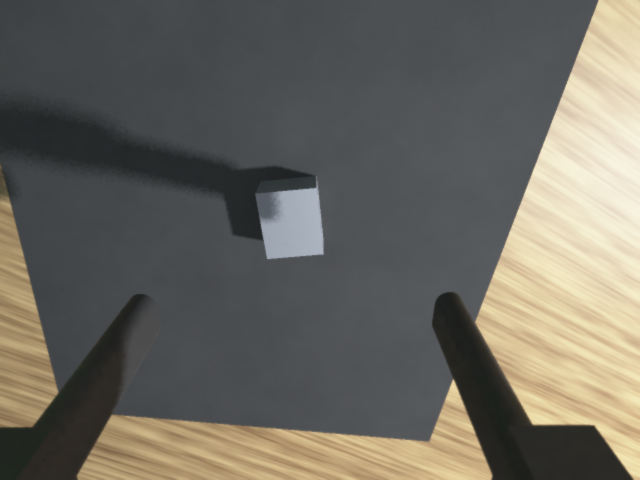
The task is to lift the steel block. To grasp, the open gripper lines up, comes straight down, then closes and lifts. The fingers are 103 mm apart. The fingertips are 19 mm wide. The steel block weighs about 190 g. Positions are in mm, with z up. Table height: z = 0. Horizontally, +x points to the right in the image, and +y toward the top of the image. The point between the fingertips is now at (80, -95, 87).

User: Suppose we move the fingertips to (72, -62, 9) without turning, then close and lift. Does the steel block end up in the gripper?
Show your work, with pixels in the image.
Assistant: Open fingertips: (190, 170) and (387, 168)
Their height above the table: 9 mm
Way in: clear.
The fingers overlap it by 12 mm from their tips.
They only catch its edge, so the first finger pushes it aside.
Answer: No

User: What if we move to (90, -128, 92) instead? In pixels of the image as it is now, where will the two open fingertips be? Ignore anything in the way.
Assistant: (195, 386) and (450, 385)

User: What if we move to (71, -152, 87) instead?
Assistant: (164, 416) and (396, 415)
